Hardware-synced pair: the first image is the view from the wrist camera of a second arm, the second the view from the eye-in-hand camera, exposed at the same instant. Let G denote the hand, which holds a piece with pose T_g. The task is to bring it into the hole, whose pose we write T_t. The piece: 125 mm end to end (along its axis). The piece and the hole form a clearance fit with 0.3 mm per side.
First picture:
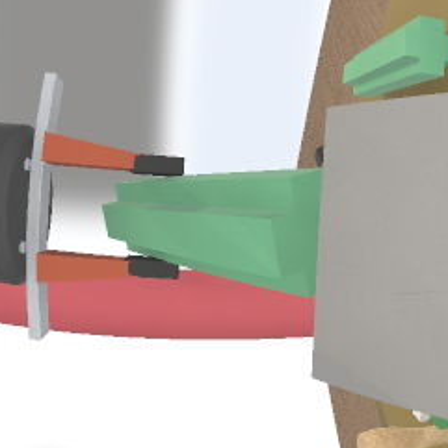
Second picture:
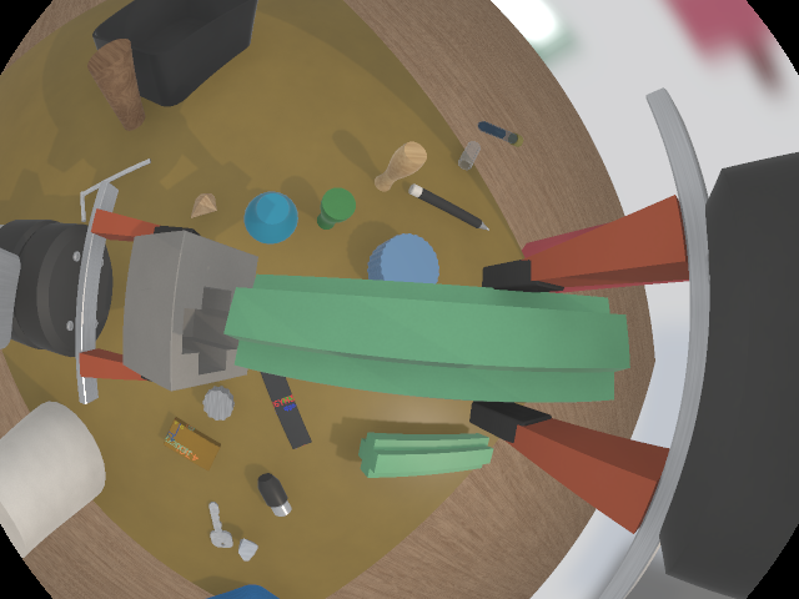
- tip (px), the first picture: (319, 231)
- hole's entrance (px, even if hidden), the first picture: (378, 215)
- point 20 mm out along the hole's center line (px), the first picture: (316, 211)
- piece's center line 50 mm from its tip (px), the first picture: (216, 222)
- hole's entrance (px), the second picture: (214, 331)
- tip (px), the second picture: (256, 324)
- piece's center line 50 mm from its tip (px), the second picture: (385, 339)
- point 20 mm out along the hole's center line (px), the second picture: (250, 338)
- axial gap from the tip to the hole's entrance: 20.6 mm
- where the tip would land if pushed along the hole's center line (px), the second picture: (219, 317)
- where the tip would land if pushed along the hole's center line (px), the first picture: (382, 237)
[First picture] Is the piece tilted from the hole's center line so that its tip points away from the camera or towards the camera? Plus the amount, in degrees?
towards, 1°
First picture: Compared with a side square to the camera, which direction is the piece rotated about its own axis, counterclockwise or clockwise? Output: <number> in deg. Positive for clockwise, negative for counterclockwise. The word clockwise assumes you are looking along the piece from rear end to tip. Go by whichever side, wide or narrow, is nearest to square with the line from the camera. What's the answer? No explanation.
19
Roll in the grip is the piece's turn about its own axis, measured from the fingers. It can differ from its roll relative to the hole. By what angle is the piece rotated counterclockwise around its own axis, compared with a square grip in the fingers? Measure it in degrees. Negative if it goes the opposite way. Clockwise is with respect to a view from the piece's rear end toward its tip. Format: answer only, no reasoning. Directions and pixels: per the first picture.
-16
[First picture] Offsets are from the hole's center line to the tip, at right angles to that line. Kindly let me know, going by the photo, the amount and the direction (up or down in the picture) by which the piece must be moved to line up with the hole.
Up, 5.4 mm
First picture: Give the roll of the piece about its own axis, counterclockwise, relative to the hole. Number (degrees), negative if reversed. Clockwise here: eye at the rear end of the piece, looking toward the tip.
-16
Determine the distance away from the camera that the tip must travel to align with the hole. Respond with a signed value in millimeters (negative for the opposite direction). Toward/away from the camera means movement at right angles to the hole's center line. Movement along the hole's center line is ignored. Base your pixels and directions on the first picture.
-2.8
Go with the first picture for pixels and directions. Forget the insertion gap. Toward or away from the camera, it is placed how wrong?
Too far away from the camera
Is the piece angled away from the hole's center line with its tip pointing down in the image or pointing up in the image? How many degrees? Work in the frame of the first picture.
up, 1°
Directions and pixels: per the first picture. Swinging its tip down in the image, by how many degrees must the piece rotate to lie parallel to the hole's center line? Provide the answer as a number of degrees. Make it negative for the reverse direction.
1
